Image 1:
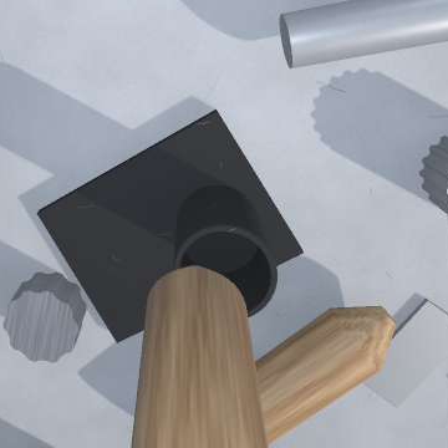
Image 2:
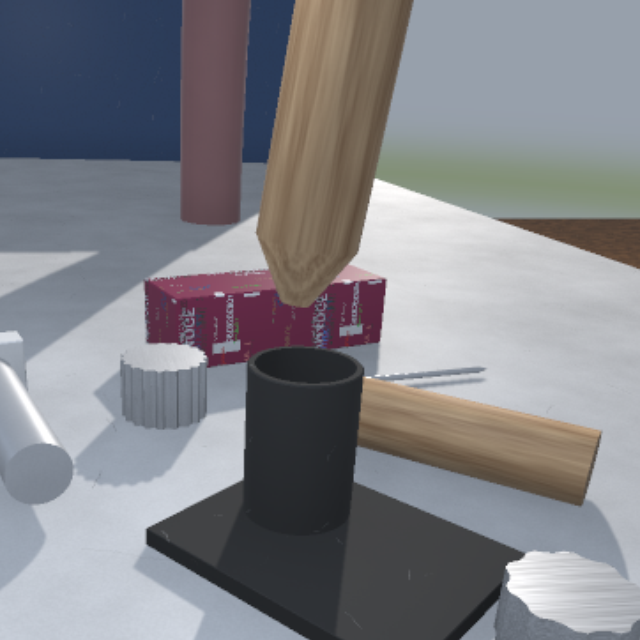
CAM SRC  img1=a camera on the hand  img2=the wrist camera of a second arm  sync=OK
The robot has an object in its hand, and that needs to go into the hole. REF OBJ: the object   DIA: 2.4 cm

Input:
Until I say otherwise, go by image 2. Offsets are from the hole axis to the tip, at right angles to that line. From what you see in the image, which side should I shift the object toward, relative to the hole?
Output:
The right
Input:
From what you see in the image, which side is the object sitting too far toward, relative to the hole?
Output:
The left
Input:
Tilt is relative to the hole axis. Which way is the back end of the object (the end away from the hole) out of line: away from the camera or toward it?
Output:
Away from the camera
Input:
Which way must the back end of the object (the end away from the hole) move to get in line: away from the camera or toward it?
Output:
Toward it
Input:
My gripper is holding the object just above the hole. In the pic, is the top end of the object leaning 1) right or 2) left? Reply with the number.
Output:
1
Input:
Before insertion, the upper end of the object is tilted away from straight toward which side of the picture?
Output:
Right
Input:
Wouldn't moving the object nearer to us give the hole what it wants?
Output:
No
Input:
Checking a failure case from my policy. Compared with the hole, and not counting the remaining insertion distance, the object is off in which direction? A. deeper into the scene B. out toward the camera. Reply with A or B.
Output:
B
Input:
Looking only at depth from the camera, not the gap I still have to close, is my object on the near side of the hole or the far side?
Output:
It's on the near side.
